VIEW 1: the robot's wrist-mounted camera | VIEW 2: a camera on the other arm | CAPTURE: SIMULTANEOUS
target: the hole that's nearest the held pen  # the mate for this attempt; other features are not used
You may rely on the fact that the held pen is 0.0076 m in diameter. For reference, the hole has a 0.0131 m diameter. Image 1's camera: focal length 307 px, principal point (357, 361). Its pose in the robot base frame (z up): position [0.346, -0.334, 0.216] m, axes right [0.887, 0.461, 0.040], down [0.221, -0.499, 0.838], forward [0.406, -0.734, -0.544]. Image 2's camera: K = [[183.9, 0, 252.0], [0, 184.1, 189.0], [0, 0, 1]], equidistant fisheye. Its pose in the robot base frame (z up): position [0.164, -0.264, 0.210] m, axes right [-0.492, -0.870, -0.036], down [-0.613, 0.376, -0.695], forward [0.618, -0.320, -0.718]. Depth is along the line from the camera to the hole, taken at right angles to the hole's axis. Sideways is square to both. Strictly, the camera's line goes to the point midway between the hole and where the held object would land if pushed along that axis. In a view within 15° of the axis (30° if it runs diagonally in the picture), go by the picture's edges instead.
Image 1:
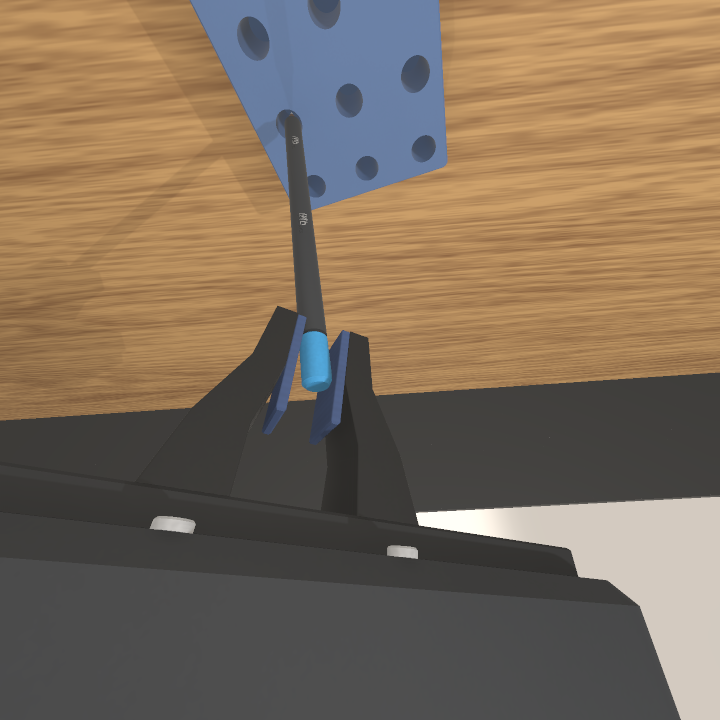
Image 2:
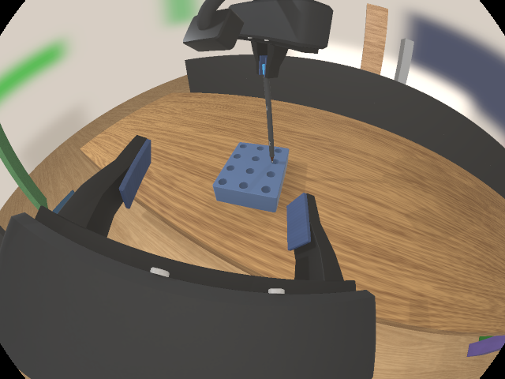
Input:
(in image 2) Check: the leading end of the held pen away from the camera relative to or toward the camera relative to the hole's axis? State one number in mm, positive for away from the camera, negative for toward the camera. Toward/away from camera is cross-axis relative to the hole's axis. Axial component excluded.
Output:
-3.5

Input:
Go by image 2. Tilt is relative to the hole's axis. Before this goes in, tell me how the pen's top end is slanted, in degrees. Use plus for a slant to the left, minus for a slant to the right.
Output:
+4.6°

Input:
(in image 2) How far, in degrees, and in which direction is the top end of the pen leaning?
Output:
4.6° to the left

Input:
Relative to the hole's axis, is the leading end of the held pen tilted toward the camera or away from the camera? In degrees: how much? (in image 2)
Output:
5.0° toward

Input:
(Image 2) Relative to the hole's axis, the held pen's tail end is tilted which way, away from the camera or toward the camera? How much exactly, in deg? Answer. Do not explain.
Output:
5.0° away
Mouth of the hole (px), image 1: (289, 125)
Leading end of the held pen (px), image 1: (291, 113)
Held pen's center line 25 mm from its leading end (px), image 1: (293, 138)
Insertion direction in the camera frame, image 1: [-0.04, -0.84, 0.54]
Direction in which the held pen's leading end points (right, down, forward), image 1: [-0.15, -0.85, 0.50]
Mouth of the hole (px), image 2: (274, 161)
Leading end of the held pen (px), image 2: (272, 162)
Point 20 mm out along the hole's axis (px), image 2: (275, 151)
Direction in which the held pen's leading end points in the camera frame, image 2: [0.11, 0.76, 0.65]
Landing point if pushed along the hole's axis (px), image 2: (272, 162)
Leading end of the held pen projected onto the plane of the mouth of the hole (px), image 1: (291, 113)
